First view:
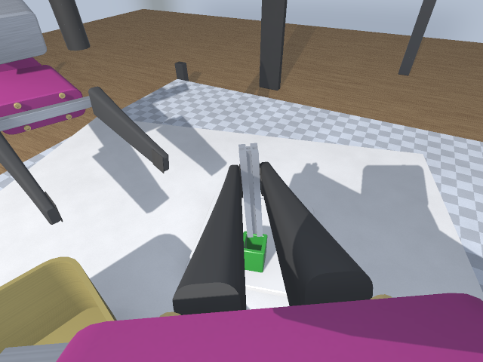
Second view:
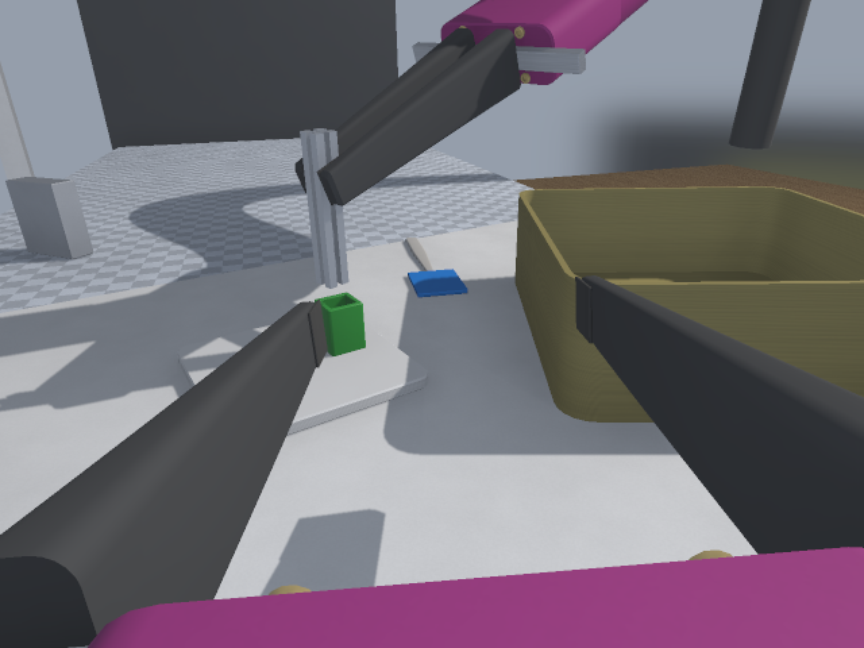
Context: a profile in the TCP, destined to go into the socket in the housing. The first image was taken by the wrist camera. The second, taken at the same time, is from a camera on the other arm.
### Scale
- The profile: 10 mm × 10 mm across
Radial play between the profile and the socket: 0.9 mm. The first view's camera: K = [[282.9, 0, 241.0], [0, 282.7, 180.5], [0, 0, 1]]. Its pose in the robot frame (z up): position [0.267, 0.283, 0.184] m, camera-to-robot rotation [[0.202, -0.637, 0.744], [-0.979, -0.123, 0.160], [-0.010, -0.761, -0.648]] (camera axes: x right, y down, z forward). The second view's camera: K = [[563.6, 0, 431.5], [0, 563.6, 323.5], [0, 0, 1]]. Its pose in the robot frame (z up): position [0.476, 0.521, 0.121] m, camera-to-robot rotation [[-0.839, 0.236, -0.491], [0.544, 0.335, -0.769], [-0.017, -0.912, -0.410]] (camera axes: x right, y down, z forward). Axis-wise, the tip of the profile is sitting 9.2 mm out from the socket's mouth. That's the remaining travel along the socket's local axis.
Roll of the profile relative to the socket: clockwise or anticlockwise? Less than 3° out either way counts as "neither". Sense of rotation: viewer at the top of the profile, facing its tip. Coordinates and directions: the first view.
anticlockwise
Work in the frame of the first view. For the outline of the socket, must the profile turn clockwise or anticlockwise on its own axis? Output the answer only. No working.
clockwise
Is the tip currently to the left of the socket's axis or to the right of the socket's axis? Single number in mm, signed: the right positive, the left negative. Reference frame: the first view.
0
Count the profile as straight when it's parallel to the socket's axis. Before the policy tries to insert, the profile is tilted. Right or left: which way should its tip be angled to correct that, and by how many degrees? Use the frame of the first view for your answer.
Left, 4.2 degrees
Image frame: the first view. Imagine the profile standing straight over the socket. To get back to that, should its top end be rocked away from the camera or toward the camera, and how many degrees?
Toward the camera, 2.5 degrees.
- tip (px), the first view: x=254, y=231
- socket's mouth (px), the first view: x=253, y=241
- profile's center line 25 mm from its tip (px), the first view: x=252, y=203
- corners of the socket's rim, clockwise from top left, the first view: x=246, y=233, x=263, y=236, x=261, y=250, x=243, y=247
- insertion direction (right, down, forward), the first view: [0.01, 0.76, 0.65]
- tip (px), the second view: x=332, y=282
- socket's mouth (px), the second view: x=338, y=301
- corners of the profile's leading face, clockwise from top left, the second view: x=316, y=282, x=334, y=275, x=348, y=282, x=330, y=289
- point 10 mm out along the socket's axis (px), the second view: x=336, y=279
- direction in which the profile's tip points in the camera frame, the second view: [0.00, 0.88, 0.48]
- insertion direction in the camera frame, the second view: [0.02, 0.91, 0.41]
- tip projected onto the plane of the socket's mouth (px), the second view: x=334, y=301
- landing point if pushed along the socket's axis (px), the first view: x=254, y=239
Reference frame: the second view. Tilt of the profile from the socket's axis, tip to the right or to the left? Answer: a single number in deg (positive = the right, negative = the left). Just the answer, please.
0.0
